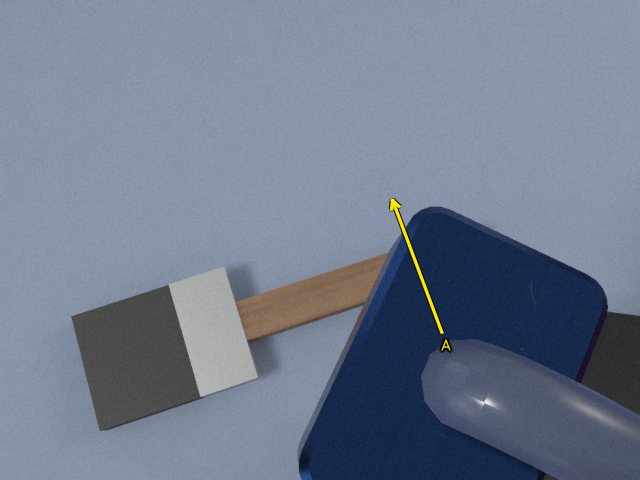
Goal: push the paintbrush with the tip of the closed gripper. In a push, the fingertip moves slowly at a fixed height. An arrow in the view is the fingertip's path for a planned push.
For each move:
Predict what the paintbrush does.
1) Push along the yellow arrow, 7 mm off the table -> It slides, and turns counterclockwise by about 20° (seen from above).
